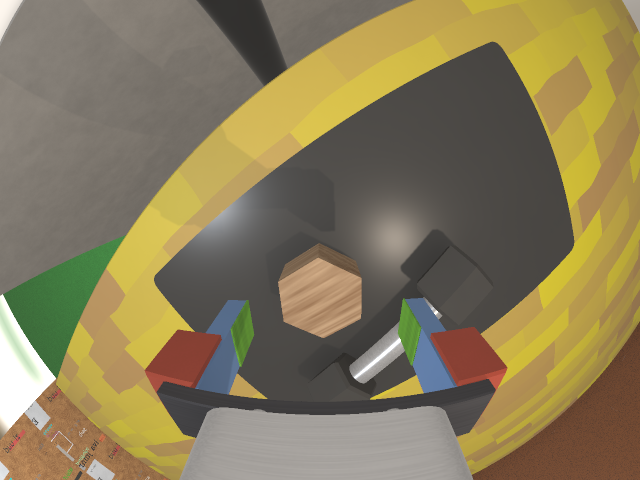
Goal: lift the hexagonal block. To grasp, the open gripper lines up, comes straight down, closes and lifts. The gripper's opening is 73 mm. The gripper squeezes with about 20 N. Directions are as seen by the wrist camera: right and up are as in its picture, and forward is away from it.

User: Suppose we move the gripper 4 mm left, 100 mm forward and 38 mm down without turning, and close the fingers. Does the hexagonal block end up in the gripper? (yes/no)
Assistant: no
